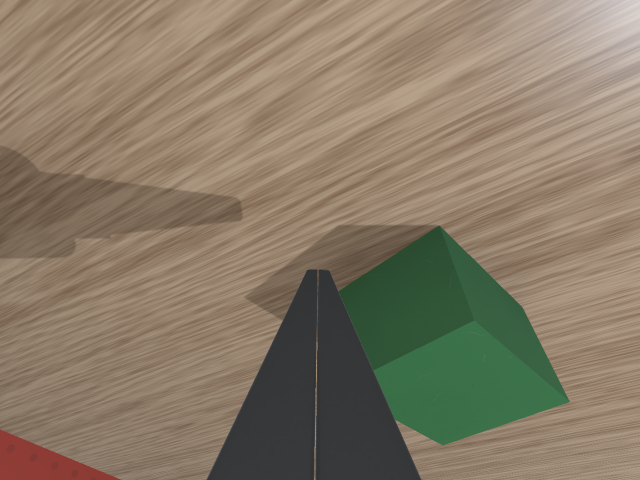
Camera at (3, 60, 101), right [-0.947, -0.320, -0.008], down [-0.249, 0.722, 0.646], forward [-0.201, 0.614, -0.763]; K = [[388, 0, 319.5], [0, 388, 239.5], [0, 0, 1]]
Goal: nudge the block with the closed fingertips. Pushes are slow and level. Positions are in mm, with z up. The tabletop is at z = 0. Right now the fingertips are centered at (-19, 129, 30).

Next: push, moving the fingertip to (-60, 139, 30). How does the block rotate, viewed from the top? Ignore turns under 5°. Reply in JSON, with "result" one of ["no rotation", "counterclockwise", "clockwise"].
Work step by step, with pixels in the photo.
The push goes from (318, 277) to (438, 330).
In the photo, it goes mostly right.
The center of mass is at (441, 342). Projected to the push's height, it's at (448, 369).
The push's line passes above the center of mass.
Pushing right, above the center of mass, turns it clockwise.
Answer: {"result": "clockwise"}

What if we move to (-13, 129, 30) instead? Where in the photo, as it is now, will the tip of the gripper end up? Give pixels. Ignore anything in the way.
(294, 272)

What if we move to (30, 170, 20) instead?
(132, 304)

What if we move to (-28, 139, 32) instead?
(336, 315)

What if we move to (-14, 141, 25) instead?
(288, 288)
